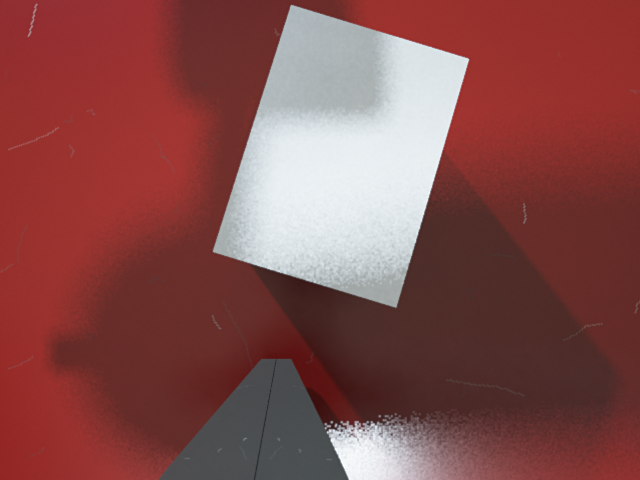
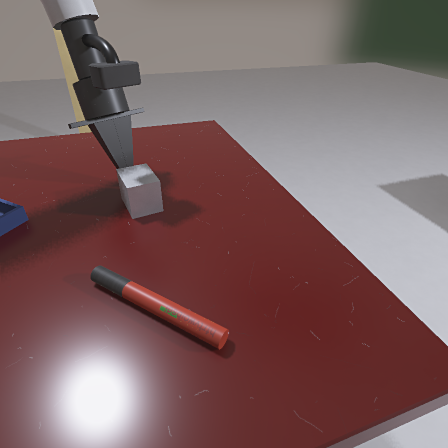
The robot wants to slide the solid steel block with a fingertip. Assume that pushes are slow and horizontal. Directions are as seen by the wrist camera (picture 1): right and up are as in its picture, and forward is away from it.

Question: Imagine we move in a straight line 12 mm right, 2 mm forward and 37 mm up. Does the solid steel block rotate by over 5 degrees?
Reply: No
